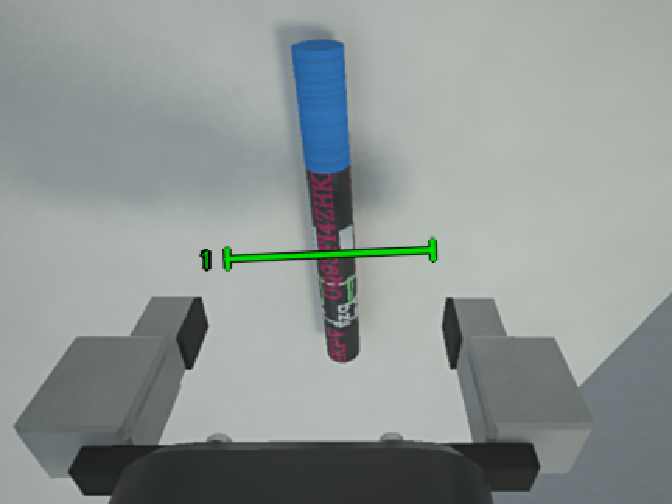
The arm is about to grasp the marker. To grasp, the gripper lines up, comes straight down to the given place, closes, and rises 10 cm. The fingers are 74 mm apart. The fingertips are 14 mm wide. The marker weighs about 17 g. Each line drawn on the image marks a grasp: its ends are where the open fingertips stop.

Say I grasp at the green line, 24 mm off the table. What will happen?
The fingers miss it, and close on air.
